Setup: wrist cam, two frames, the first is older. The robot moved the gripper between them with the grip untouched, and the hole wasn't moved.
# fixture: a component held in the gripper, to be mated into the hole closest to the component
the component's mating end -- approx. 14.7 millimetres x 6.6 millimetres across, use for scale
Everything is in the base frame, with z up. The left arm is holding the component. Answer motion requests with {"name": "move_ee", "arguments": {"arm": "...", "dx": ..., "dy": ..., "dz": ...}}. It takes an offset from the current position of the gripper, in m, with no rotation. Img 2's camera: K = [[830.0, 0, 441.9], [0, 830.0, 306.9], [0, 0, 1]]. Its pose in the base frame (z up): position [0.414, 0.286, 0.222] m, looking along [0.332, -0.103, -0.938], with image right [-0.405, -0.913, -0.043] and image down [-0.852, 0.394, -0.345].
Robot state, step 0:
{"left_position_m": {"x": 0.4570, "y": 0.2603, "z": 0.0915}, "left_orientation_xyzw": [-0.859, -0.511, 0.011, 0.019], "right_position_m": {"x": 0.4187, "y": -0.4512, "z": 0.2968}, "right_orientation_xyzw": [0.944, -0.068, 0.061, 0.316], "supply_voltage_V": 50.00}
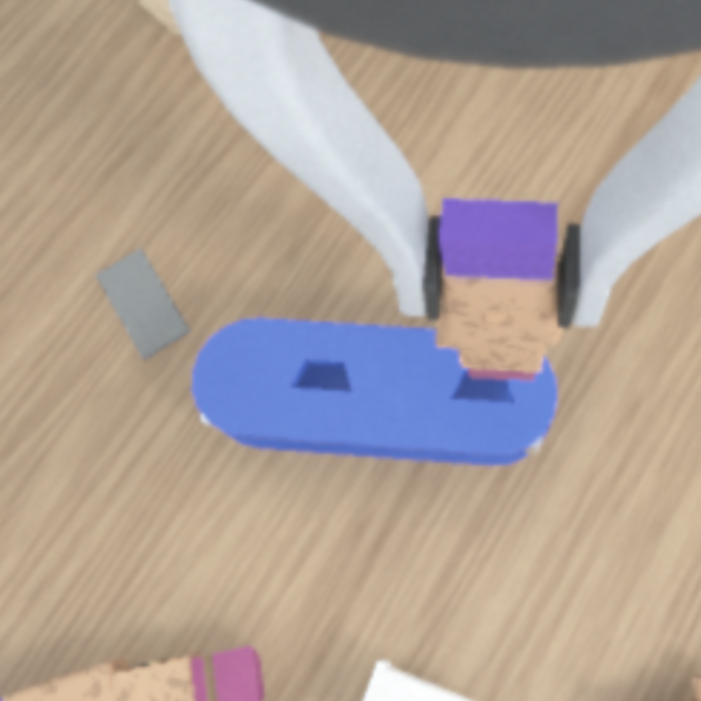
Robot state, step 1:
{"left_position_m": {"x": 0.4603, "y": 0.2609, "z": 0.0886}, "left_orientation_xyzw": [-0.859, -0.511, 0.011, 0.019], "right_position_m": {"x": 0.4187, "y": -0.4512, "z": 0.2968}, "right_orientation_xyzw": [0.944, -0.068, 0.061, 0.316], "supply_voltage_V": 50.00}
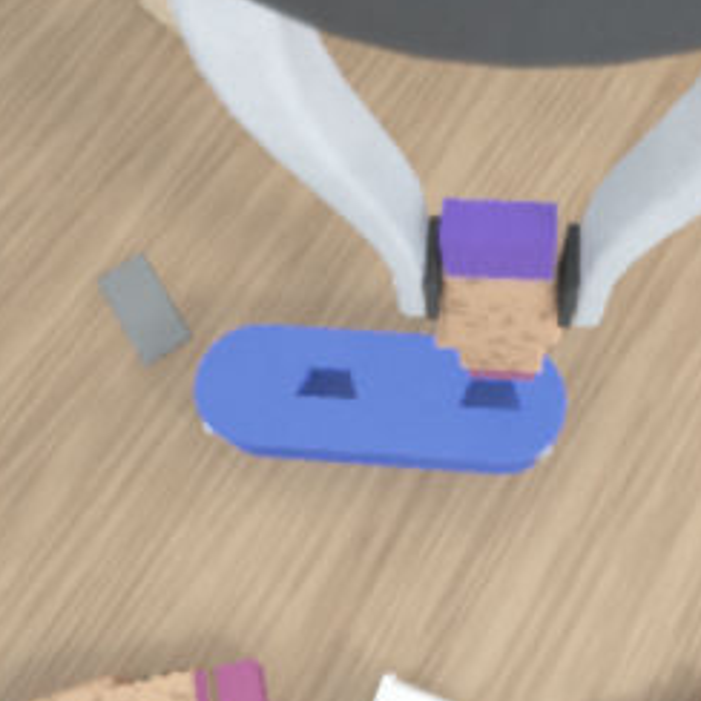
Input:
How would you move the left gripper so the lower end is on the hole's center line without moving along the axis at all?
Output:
{"name": "move_ee", "arguments": {"arm": "left", "dx": -0.0003, "dy": 0.0028, "dz": 0.0000}}

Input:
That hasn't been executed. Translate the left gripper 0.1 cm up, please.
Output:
{"name": "move_ee", "arguments": {"arm": "left", "dx": 0.0000, "dy": 0.0000, "dz": 0.0010}}

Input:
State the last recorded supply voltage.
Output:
50.00 V

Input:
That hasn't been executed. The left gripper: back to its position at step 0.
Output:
{"name": "move_ee", "arguments": {"arm": "left", "dx": -0.0033, "dy": -0.0006, "dz": 0.0029}}
